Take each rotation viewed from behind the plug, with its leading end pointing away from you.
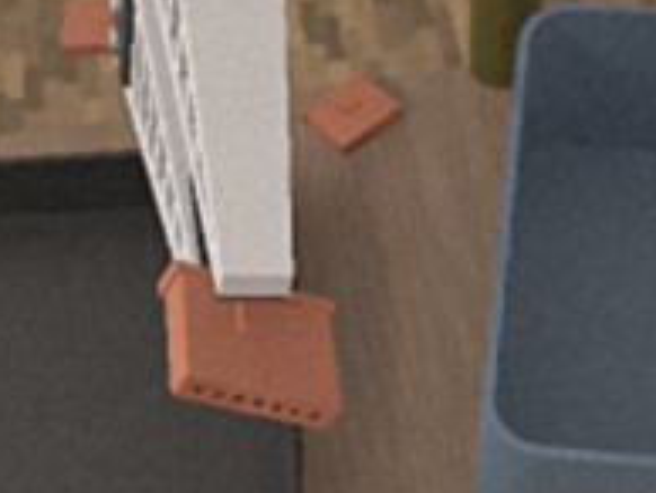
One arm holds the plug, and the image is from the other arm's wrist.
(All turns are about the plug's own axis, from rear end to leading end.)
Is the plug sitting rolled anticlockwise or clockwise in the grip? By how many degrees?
anticlockwise, 18 degrees
